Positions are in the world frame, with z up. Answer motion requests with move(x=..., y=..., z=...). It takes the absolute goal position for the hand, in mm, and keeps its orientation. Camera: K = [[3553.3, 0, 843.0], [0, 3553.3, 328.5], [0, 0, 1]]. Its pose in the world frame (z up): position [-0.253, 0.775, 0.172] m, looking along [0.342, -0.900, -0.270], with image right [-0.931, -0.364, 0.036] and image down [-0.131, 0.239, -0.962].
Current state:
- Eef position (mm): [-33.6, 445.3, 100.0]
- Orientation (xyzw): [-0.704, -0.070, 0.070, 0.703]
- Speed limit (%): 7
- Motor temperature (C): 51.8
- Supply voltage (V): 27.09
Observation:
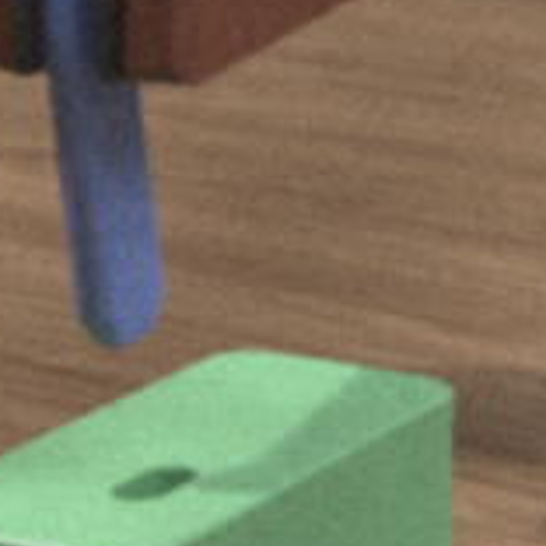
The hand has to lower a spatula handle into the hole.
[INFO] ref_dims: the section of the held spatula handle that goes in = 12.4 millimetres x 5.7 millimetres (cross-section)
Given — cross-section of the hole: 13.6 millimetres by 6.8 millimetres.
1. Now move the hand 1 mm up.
move(x=-33.6, y=445.3, z=101.0)
